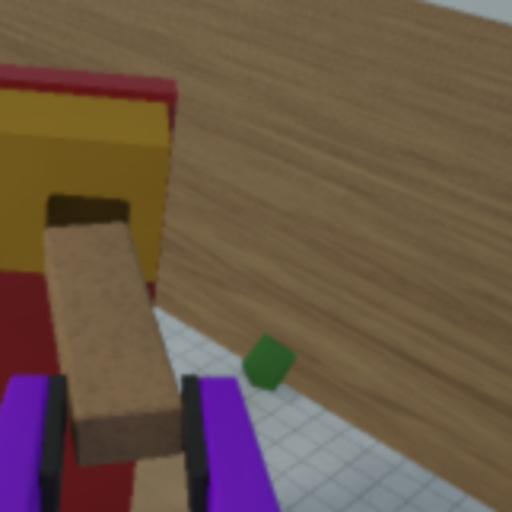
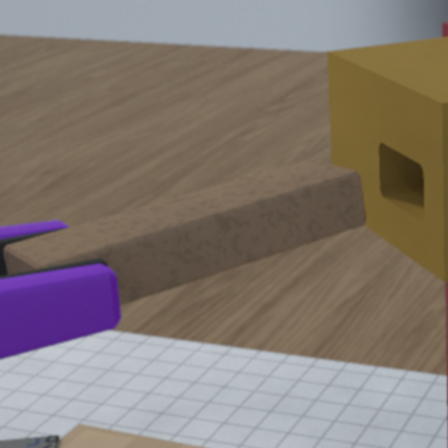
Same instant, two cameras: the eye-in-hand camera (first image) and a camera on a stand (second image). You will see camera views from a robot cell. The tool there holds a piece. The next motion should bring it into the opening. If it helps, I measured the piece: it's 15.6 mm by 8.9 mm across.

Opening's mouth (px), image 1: x=87, y=219
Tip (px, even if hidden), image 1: x=85, y=245
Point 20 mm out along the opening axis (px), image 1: x=83, y=269
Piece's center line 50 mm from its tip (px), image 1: x=129, y=433
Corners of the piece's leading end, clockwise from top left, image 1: x=45, y=229, x=125, y=223, x=124, y=260, x=46, y=267
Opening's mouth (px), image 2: x=400, y=181
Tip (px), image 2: x=337, y=190
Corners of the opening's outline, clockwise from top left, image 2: x=378, y=140, x=423, y=166, x=424, y=224, x=380, y=195
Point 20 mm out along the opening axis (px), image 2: x=286, y=201
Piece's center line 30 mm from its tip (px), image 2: x=166, y=243
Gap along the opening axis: 11.2 mm
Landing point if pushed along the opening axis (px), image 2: x=400, y=179
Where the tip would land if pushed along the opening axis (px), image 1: x=87, y=218
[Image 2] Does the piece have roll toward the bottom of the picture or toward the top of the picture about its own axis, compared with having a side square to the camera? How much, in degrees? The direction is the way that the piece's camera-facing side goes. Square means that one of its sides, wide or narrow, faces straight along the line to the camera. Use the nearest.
Down, 18°
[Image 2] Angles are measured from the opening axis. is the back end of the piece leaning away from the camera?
no
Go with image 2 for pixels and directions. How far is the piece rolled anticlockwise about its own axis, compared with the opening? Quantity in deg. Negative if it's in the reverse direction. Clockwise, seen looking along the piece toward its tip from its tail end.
5
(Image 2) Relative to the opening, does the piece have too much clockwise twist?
No.
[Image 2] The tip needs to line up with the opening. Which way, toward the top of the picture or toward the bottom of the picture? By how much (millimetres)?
Down, 0.3 mm
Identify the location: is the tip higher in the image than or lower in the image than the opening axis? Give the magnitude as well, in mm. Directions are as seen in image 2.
Higher, 0.3 mm
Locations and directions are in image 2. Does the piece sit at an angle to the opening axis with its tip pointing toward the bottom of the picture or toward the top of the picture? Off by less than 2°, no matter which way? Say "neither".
Up
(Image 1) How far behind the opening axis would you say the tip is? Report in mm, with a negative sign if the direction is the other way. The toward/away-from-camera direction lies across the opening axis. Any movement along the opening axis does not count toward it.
-0.3
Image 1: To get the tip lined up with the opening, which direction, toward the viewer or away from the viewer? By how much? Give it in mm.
Away, 0.3 mm
